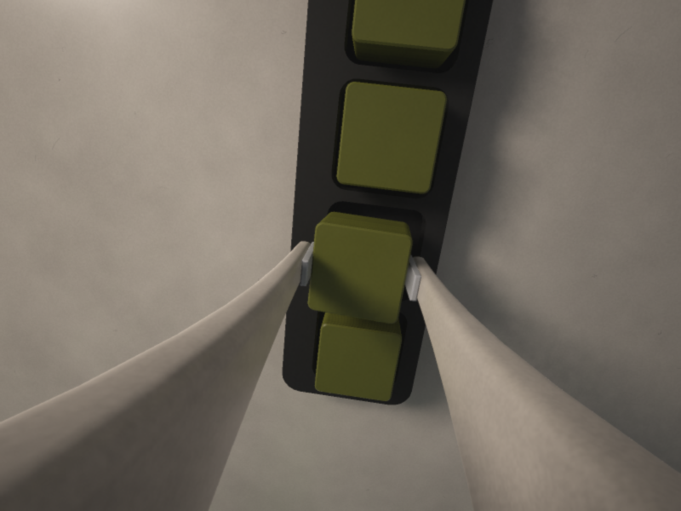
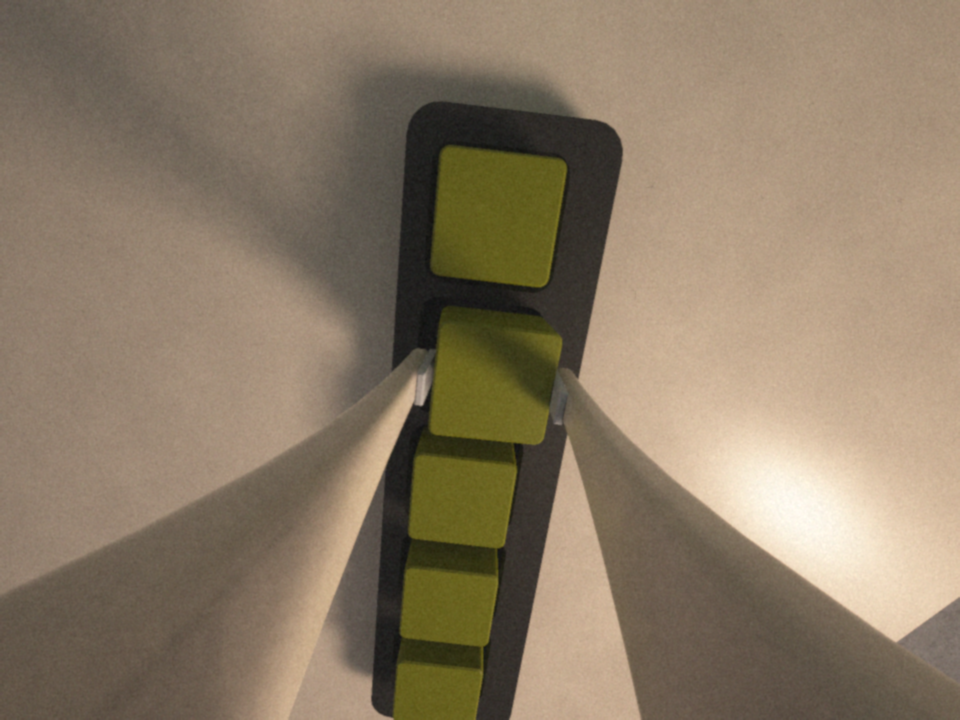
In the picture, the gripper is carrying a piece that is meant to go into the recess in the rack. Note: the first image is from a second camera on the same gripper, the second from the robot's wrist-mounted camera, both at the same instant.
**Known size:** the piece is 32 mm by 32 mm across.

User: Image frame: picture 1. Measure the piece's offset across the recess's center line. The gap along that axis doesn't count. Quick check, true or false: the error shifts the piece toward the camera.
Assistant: False

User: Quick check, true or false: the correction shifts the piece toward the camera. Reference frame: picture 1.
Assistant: True

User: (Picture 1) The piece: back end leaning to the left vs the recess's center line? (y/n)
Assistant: yes

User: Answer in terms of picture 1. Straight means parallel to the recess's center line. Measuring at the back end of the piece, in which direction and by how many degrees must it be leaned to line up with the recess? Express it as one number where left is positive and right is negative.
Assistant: -3°

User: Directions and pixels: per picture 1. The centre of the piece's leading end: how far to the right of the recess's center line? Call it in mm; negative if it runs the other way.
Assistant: -3.4

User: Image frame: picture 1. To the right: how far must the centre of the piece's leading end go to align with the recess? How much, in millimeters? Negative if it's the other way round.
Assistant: 3.4
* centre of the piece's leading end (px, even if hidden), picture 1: (362, 255)
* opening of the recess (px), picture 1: (371, 253)
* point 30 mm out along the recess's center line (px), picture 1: (371, 280)
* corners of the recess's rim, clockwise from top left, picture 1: (328, 199), (428, 211), (411, 303), (319, 290)
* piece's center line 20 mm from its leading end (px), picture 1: (358, 272)
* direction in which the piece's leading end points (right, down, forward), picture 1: [0.13, -0.28, 0.95]
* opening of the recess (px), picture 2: (477, 362)
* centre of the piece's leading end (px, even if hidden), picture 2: (487, 360)
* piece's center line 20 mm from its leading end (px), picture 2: (492, 382)
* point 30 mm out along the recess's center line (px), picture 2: (475, 397)
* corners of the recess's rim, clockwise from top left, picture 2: (421, 294), (547, 309), (528, 424), (412, 411)
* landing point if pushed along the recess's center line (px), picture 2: (487, 359)
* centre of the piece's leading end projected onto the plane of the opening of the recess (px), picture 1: (362, 255)

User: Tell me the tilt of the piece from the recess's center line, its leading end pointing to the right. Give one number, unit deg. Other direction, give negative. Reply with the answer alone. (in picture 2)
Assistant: -3

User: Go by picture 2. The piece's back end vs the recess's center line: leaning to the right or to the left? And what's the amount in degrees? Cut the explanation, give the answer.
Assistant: right, 3 degrees
